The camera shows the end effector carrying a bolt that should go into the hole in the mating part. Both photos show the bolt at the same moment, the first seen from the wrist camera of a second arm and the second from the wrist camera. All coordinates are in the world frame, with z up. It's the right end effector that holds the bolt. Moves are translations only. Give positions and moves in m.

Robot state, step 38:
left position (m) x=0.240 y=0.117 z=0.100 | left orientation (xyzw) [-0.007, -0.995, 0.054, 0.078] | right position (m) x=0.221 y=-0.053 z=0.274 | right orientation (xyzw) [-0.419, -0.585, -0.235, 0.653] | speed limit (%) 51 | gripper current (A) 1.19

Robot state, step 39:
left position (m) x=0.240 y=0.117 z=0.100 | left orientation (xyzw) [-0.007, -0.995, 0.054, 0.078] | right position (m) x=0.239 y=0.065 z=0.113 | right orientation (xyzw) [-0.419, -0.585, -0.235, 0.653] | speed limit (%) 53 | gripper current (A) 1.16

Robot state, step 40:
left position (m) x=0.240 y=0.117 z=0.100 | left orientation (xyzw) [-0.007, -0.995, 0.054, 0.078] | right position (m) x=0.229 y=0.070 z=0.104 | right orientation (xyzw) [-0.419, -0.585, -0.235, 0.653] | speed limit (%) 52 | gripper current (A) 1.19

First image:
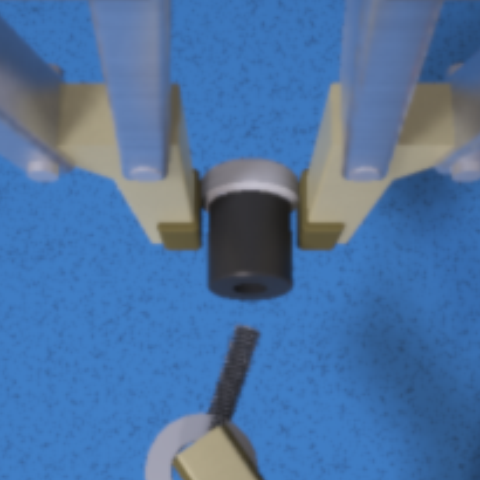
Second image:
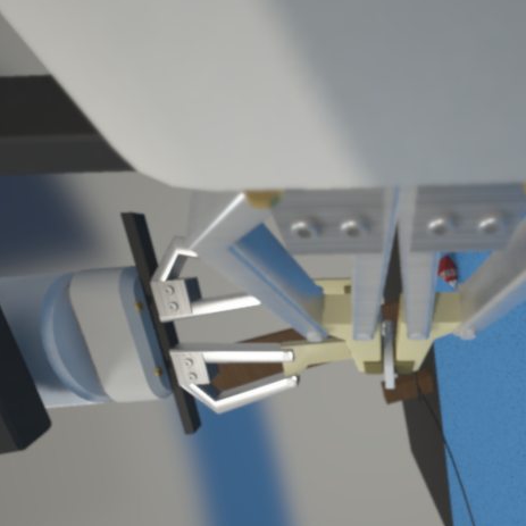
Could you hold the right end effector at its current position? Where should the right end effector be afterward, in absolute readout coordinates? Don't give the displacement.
x=0.229 y=0.070 z=0.104
